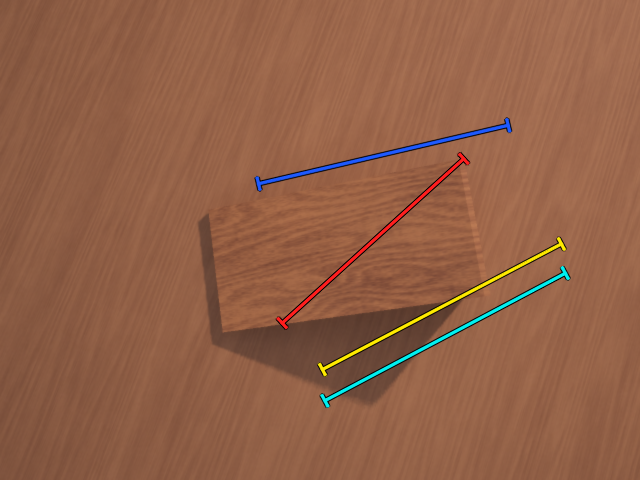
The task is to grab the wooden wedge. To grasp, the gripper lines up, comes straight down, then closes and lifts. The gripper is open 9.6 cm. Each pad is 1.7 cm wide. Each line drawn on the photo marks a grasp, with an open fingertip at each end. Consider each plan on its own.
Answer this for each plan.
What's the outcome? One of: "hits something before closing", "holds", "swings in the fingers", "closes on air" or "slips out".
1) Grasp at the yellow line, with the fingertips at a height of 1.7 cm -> slips out
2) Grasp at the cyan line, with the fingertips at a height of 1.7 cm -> slips out
